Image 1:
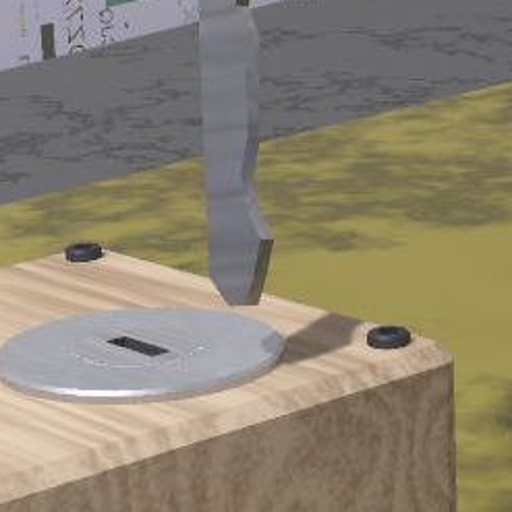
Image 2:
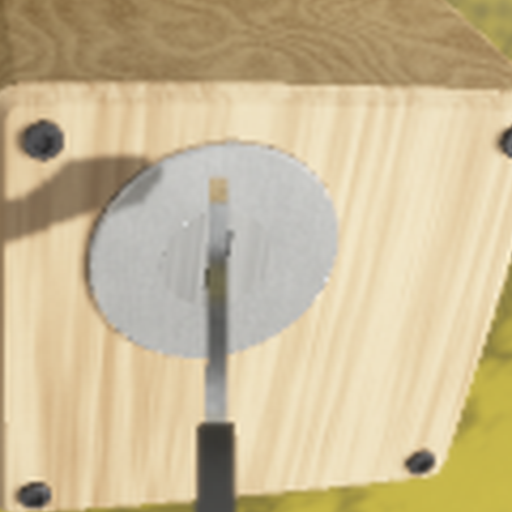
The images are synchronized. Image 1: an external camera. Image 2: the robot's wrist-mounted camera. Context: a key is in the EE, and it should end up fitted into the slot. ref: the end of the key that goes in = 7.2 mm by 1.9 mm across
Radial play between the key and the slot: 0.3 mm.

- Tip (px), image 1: [243, 305]
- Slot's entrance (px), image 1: [138, 346]
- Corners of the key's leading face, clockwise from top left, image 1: [228, 306], [245, 305], [258, 305], [242, 306]
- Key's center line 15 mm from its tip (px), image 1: [237, 152]
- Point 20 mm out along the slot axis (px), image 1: [125, 154]
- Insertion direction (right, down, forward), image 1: [0.06, 0.95, 0.30]
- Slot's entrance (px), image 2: [217, 259]
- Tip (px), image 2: [218, 185]
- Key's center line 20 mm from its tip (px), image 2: [217, 337]
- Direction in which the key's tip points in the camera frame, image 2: [0.01, -0.76, 0.66]
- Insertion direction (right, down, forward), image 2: [-0.23, -0.59, 0.78]
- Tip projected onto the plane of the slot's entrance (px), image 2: [205, 155]
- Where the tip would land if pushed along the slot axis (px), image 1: [246, 366]

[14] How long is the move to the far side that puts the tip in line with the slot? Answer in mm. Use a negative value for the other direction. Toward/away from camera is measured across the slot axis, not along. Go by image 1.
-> 9

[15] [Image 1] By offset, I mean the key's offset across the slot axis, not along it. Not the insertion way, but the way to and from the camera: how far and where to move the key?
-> 9 mm farther from the camera

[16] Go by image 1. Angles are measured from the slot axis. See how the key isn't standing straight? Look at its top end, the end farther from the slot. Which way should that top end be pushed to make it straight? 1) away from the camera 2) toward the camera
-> 2

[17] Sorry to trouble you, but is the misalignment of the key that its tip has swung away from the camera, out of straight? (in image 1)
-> No
